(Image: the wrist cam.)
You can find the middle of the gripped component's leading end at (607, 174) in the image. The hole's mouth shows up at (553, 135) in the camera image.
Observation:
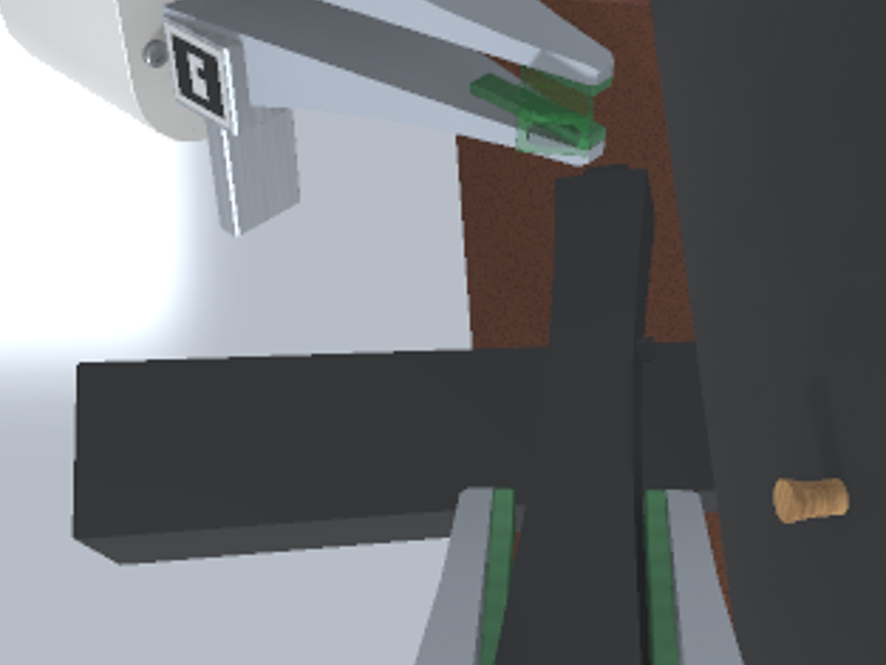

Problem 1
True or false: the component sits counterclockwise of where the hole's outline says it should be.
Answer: True.

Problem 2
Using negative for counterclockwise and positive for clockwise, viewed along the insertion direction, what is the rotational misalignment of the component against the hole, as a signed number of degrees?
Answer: -15°

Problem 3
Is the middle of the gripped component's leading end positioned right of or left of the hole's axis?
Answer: right

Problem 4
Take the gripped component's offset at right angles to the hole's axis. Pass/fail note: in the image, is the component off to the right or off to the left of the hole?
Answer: Off to the right

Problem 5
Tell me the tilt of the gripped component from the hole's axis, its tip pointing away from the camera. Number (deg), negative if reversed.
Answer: 1

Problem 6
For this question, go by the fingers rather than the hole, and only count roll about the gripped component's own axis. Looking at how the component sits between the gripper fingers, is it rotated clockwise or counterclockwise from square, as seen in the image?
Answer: Counterclockwise

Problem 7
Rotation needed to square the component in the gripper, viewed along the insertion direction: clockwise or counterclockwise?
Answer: Clockwise

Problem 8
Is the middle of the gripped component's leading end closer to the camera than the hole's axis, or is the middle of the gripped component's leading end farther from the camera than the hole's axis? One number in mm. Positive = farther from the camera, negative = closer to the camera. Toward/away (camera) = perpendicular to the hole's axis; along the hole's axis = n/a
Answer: 1.2

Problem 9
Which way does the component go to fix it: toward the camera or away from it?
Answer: Toward the camera, 1.2 mm.
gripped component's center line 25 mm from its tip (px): (600, 292)
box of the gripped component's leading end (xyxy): [583, 163, 631, 184]
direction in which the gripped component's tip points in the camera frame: [0.07, -0.61, 0.79]
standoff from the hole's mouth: 7.8 mm
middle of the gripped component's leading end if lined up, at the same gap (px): (552, 166)
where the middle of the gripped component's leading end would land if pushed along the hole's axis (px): (606, 142)
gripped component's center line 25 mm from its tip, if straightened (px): (610, 294)
